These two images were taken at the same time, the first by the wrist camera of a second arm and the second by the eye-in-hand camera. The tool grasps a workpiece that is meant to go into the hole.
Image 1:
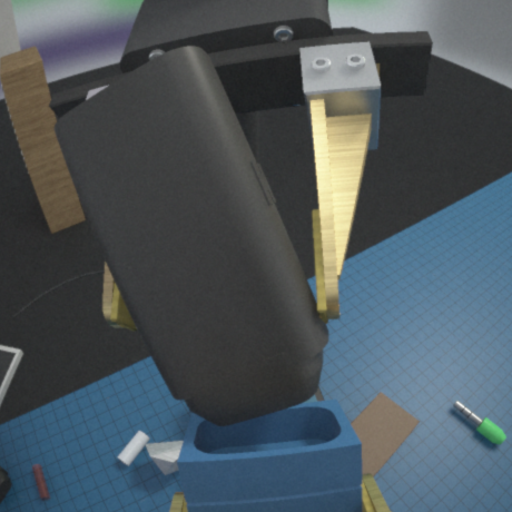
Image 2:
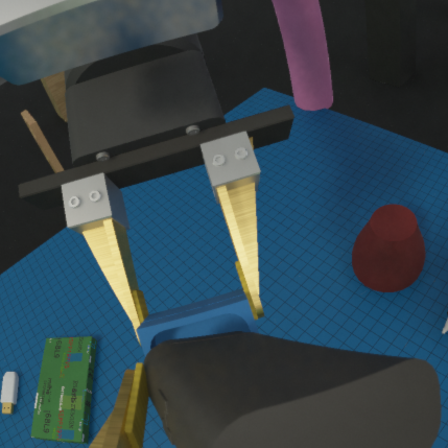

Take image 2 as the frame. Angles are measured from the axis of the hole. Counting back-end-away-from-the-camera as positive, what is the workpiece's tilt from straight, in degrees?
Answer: -11 degrees

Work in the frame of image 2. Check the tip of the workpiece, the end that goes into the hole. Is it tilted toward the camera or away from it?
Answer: Away from it

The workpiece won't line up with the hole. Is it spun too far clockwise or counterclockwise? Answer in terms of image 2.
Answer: It's spun 12° too far clockwise.

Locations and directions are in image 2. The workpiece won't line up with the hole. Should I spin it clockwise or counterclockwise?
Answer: Spin it 12° counterclockwise.

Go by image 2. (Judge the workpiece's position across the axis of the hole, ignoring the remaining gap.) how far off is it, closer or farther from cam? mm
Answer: farther, 2 mm

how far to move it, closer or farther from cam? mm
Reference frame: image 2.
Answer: closer, 2 mm

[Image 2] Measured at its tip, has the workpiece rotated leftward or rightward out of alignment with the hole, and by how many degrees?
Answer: Leftward, 16°

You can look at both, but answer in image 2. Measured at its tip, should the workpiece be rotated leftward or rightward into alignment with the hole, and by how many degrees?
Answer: Rightward, 16°
